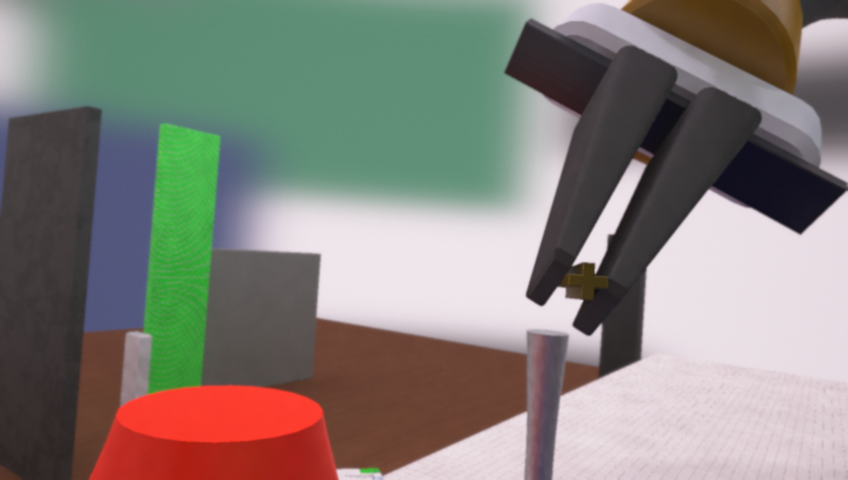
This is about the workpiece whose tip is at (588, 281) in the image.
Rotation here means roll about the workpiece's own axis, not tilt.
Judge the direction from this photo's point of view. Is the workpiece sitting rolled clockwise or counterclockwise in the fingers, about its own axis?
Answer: Counterclockwise
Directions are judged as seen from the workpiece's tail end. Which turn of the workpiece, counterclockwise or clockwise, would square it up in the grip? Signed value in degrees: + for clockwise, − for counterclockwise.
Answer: -28.0
